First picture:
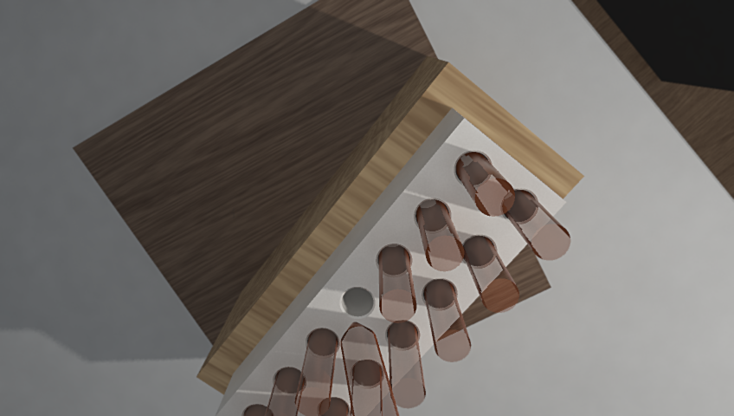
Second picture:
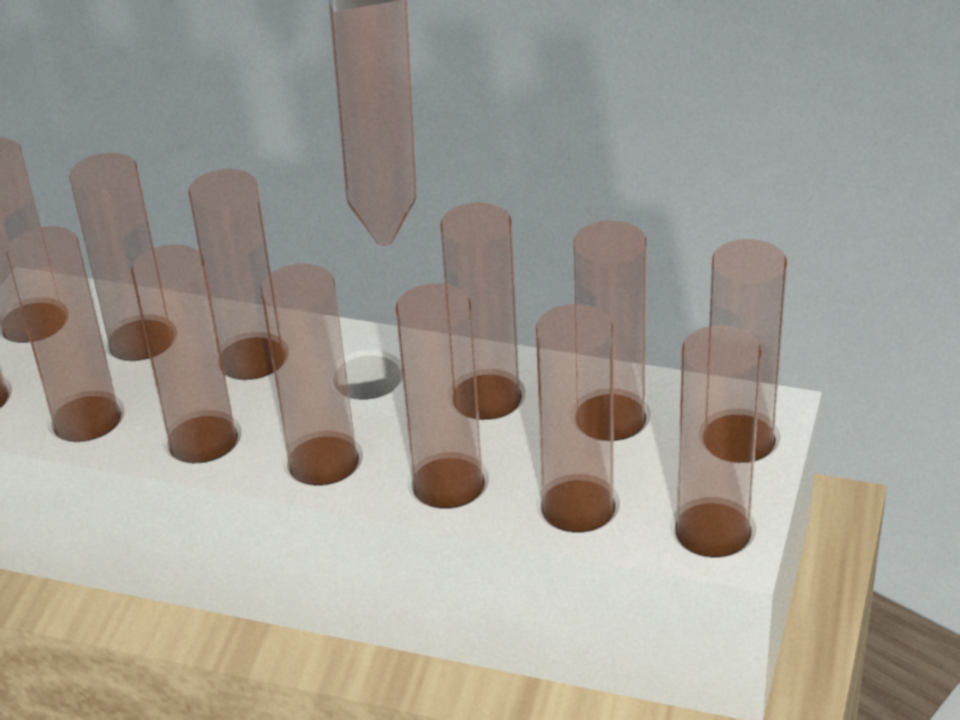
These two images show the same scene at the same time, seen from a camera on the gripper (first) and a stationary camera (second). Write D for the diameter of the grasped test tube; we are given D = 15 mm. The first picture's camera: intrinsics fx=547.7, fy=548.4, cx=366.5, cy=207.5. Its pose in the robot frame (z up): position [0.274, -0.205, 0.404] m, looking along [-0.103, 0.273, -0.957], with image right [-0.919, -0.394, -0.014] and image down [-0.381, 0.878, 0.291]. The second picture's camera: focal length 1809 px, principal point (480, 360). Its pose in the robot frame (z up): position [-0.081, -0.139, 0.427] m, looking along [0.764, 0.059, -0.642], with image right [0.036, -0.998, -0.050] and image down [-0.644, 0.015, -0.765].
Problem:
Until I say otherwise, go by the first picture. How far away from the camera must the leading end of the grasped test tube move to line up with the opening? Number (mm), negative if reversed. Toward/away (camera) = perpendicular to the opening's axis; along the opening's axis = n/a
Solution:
7.4
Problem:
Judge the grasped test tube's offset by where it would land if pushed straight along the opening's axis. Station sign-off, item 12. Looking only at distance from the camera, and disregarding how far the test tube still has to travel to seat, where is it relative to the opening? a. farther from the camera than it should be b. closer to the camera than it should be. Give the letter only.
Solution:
b
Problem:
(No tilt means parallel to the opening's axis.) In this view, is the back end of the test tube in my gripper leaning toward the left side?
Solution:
No
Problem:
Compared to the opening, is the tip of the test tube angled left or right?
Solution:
Left.
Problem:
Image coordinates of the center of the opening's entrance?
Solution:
(357, 303)
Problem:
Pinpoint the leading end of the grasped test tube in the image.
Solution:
(354, 325)
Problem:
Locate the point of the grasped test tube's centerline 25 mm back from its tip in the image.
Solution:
(362, 358)
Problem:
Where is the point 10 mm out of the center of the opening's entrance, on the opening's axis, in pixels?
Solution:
(356, 312)
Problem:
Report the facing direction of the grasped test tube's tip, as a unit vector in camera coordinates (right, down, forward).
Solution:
[-0.14, -0.30, 0.94]
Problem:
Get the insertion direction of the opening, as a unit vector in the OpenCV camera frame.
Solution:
[0.01, -0.29, 0.96]
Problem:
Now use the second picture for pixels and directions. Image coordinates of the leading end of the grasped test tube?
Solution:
(384, 240)
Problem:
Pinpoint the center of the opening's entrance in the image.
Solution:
(367, 374)
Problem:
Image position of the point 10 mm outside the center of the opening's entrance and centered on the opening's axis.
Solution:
(363, 340)
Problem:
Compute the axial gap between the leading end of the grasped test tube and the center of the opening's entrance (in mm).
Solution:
35.9
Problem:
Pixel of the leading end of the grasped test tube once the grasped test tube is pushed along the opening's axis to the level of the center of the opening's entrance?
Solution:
(397, 366)
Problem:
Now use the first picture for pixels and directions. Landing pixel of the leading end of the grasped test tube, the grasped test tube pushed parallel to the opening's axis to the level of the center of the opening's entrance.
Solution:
(357, 289)
